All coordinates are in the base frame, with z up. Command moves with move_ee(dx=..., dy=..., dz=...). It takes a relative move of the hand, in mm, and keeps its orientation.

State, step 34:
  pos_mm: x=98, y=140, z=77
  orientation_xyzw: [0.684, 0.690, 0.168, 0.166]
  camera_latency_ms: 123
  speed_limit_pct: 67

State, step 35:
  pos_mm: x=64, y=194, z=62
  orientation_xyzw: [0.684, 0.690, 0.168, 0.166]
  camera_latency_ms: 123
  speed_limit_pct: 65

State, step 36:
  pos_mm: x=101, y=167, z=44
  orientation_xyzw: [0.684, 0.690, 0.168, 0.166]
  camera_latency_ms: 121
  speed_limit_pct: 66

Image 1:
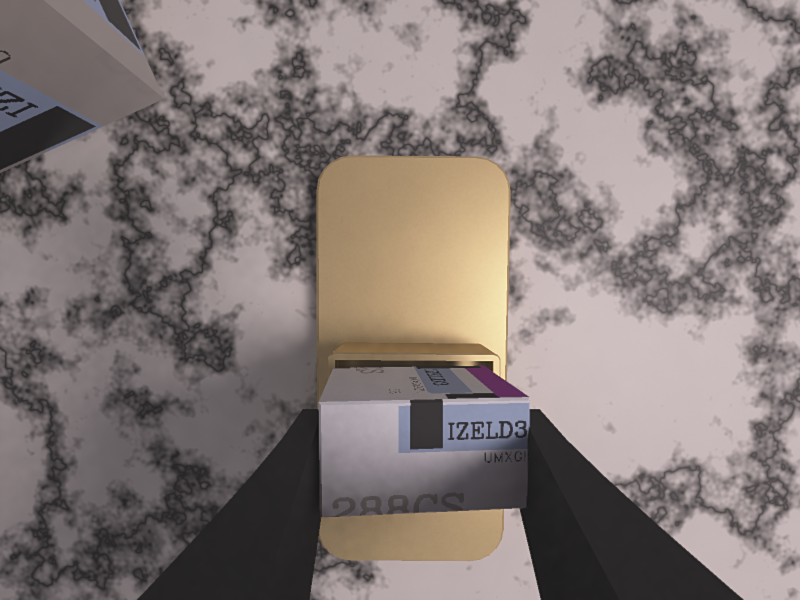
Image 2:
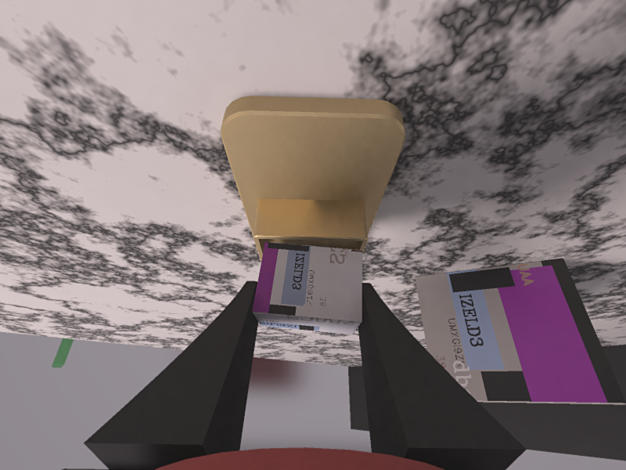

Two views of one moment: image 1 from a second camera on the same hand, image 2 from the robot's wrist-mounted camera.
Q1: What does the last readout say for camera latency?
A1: 121 ms

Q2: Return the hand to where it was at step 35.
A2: move_ee(dx=-37, dy=27, dz=18)

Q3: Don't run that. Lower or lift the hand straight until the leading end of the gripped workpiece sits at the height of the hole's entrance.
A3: move_ee(dx=0, dy=0, dz=-2)
